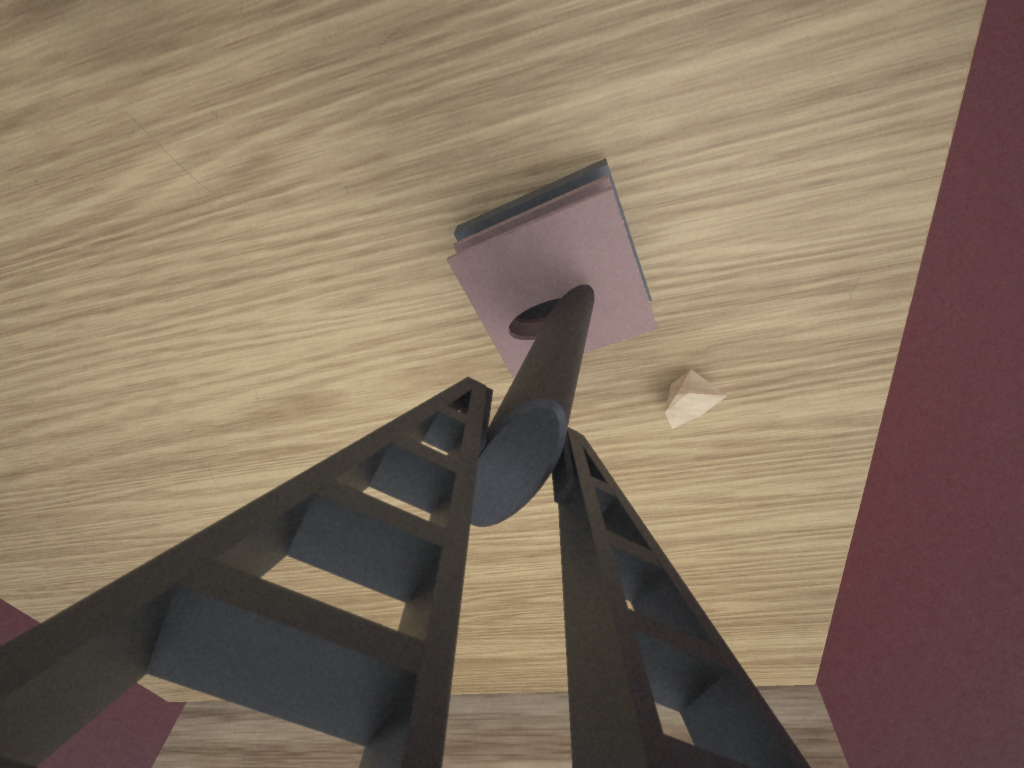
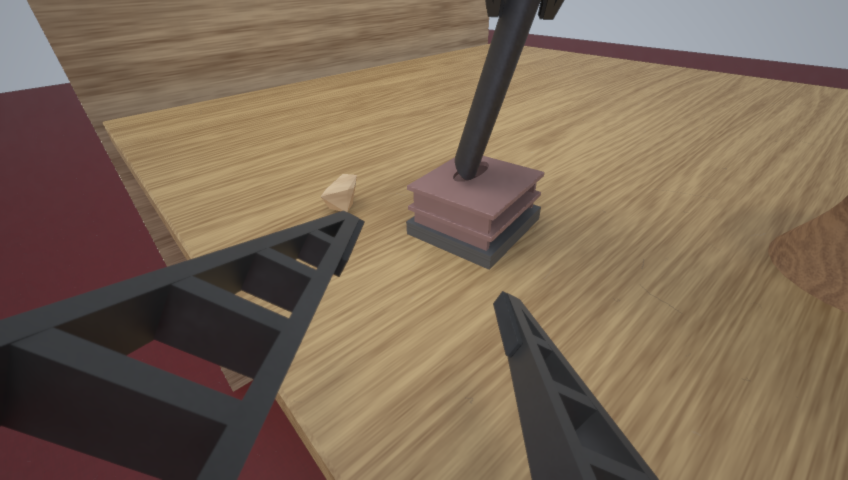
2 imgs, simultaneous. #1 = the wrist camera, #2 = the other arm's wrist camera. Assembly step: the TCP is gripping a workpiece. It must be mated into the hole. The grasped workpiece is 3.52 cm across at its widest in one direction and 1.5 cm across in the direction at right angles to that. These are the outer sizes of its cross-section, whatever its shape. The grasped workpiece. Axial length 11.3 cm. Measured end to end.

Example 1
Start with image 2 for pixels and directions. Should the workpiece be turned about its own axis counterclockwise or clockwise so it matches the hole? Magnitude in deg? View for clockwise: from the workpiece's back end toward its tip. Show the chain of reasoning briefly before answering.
Across its tip, its midline runs from (456, 163) to (474, 167)
Matched to the hole, that would run from (457, 160) to (473, 170)
So it's rolled about 37° counterclockwise
So: 37° clockwise

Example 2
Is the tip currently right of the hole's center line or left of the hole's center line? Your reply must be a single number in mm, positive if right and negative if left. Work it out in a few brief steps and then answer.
Tip at (465, 165), hole at (471, 171)
Gap along the axis ≈ 7.1 mm
Pushed straight in, it lands at (464, 175)
Its miss has a component of 6.3 px left
Scale that way ≈ 1.51 px/mm
Offset = 6.3 / 1.51 = 4.2 mm
So: -4.2

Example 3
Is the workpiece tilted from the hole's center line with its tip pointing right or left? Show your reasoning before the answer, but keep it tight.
Tip at (465, 165)
50 mm back along its center line: (490, 91)
If it were straight, that would be at (468, 84)
The difference has a component of 22.1 px right
At about 1.78 px/mm, that's 22.1 / 1.78 = 12.4 mm
Its back end leans asin(12.4 / 50) = 14° that way, so its tip points left
So: Left

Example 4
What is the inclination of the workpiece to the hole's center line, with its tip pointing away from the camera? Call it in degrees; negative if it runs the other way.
8

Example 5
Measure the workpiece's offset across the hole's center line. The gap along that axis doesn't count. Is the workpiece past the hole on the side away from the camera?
No

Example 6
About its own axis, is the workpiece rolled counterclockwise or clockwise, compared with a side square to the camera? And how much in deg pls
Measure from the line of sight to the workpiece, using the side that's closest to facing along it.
13° counterclockwise
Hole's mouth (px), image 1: (548, 319)
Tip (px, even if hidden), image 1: (565, 321)
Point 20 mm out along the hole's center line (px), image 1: (547, 345)
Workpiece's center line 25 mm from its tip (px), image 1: (558, 339)
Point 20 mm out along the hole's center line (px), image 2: (472, 142)
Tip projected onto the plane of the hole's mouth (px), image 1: (565, 313)
